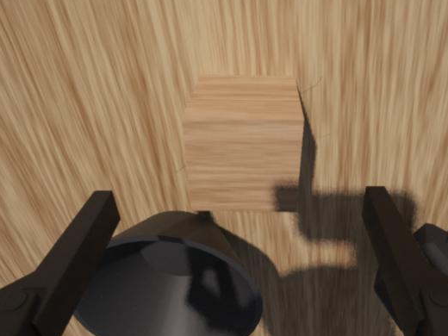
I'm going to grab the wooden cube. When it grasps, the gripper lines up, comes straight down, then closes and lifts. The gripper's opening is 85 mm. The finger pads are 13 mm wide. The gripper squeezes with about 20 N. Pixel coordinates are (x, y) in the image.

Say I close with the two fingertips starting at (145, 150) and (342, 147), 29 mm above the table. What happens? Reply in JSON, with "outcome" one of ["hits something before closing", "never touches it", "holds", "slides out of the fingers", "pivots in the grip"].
{"outcome": "holds"}
